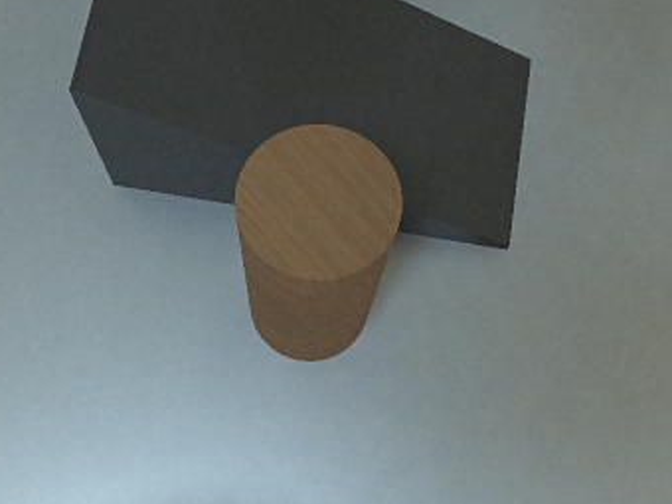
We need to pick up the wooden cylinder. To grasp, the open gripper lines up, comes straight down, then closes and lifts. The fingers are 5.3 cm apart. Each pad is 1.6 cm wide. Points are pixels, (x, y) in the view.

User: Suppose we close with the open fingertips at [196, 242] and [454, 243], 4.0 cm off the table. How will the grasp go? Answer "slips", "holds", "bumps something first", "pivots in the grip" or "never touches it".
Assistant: holds
